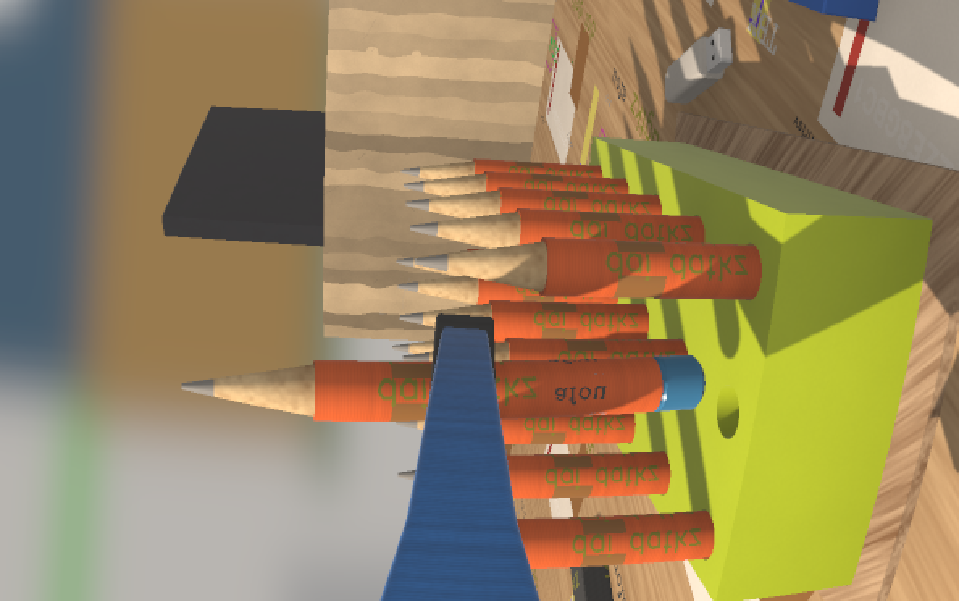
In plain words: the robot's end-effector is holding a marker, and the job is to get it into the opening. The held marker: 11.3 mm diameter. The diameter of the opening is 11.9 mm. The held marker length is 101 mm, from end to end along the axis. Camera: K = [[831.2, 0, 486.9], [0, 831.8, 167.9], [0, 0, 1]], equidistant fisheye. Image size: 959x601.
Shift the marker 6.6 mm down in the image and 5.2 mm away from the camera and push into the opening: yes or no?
No. Swing the marker's rear end 2° up in the image and 6° away from the camera, pivoting on its leading end. Then make that move, and guide it straight in.
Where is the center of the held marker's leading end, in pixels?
(694, 381)
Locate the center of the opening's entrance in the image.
(727, 411)
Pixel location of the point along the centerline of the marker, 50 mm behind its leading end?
(455, 390)
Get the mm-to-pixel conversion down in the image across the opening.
4.6
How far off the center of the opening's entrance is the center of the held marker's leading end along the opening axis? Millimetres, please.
9.9 mm
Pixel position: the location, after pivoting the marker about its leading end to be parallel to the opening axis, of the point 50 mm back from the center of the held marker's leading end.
(451, 380)
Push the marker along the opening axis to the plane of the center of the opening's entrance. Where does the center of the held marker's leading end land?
(737, 380)
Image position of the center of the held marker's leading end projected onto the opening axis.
(685, 413)
